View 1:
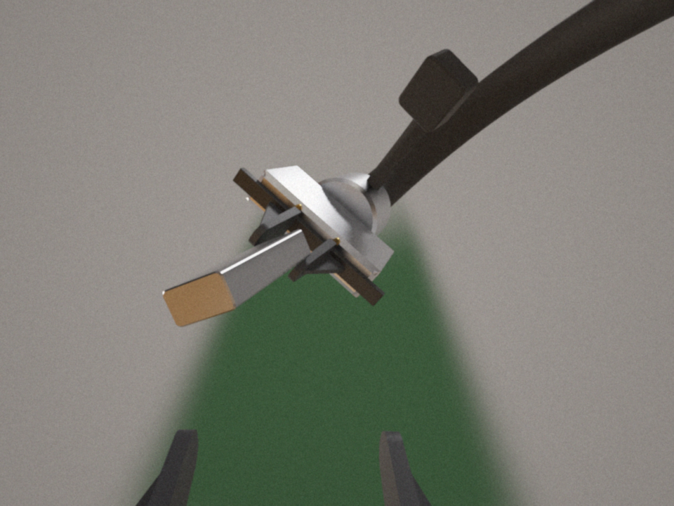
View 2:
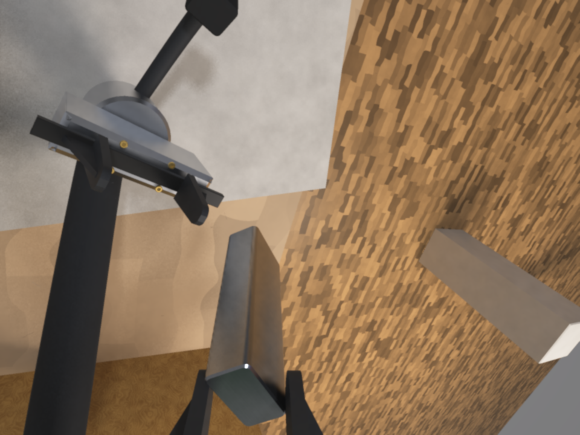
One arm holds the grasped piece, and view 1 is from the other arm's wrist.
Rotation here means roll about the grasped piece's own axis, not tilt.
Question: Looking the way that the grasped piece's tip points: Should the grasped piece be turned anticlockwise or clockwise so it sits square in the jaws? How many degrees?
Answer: 28 deg clockwise

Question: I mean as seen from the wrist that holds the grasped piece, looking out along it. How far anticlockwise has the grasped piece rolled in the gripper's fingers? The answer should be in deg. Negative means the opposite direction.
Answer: 28

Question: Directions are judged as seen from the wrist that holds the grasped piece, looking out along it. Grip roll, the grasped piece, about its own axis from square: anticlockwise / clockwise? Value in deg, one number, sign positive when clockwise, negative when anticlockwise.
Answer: -28

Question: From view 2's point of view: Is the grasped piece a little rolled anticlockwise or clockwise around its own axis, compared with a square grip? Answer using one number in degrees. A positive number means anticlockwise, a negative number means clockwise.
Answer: 28
